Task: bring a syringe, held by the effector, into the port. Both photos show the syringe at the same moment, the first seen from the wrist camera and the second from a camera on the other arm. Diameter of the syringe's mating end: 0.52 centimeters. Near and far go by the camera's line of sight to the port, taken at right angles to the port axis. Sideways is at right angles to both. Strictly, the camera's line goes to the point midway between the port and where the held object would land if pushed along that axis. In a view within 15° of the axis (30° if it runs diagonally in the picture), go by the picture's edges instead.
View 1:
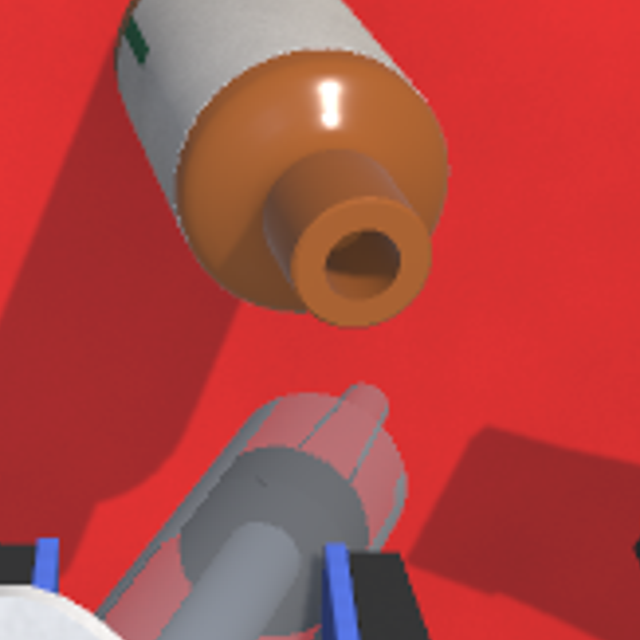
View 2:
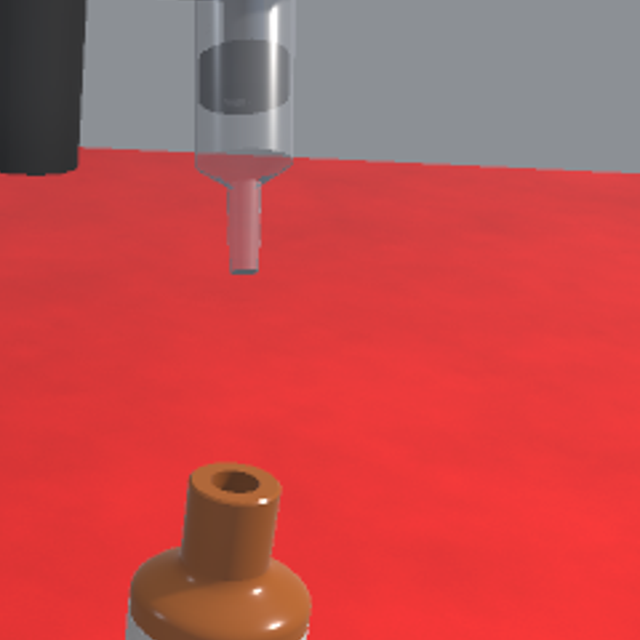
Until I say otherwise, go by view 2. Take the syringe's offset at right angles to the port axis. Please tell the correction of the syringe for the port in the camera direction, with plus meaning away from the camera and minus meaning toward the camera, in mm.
-7.3 mm
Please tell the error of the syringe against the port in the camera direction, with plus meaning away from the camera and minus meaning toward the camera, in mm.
+7.3 mm
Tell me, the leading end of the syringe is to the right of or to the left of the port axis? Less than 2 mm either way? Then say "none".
Left
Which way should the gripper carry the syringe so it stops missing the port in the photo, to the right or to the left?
It should carry it to the right.
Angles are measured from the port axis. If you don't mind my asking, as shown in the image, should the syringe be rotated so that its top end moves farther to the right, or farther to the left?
Its top end should move 7° farther to the right.
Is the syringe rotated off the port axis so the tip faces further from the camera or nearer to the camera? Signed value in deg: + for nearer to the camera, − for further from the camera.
28
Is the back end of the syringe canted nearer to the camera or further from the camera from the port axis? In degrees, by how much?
28° further
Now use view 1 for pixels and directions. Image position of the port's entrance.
(362,265)
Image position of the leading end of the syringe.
(364,405)
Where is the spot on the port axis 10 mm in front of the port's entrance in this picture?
(389,308)
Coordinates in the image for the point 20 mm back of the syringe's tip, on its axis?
(302,498)
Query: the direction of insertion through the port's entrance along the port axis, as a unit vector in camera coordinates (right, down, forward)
[-0.09, -0.47, 0.88]
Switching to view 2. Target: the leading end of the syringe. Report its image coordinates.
(244,272)
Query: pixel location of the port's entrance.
(235,481)
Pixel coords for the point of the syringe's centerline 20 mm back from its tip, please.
(243,133)
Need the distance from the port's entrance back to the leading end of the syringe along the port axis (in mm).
30.3
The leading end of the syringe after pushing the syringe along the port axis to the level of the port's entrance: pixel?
(221,460)
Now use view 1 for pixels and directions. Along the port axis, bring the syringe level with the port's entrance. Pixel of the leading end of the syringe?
(286,263)
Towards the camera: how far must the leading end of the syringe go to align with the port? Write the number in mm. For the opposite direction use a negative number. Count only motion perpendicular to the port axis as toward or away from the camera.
-4.5
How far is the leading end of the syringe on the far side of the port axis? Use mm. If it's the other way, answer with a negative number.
-4.5
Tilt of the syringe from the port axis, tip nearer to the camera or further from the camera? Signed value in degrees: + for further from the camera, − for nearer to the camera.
20
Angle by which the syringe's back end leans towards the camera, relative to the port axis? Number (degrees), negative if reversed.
20
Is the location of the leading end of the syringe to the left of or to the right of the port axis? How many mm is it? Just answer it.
6.3 mm left
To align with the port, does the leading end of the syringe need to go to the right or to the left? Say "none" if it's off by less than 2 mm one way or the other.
Right
